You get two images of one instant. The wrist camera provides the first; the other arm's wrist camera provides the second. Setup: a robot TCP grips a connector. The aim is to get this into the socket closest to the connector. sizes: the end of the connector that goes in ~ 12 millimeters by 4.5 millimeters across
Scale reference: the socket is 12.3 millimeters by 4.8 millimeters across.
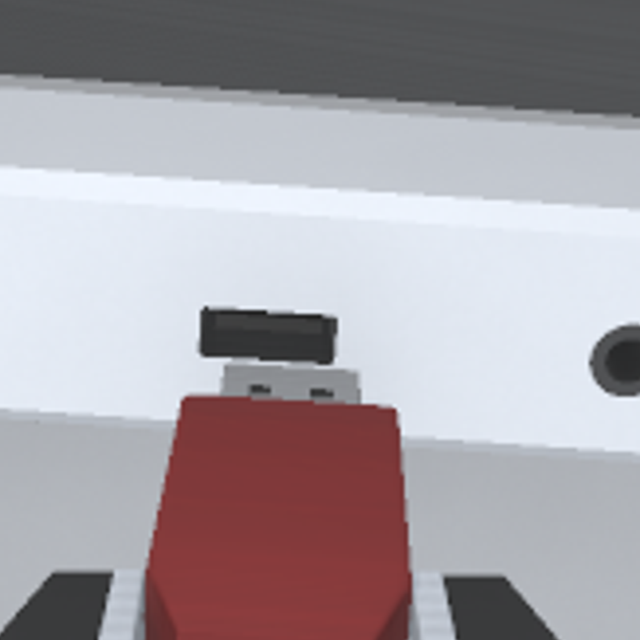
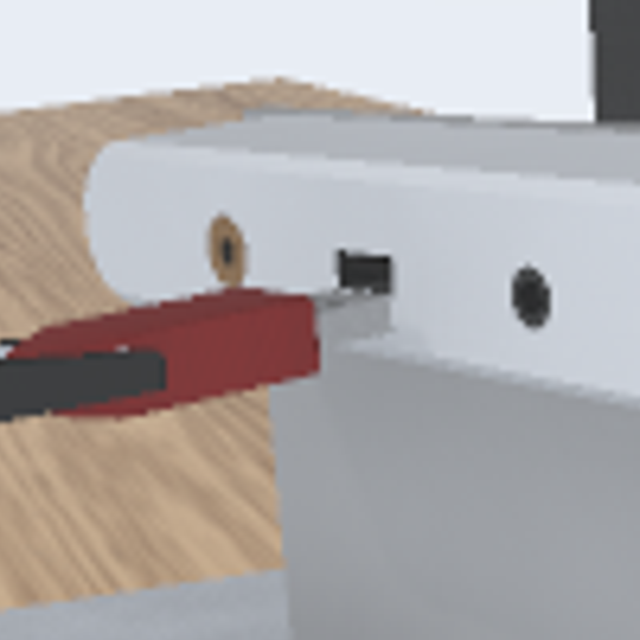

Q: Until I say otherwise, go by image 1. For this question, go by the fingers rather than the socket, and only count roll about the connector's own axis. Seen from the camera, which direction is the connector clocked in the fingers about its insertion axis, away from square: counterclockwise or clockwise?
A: clockwise

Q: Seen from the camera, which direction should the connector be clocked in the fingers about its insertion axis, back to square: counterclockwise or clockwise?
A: counterclockwise

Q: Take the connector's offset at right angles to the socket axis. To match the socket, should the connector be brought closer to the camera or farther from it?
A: Closer

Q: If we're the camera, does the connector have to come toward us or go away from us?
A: toward us

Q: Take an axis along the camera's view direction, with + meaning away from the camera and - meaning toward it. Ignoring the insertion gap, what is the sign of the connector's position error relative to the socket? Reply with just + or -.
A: +

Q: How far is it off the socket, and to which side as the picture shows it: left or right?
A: 2.2 mm to the right

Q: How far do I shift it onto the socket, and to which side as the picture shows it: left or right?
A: 2.2 mm to the left

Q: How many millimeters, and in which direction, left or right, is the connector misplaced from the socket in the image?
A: 2.2 mm, right
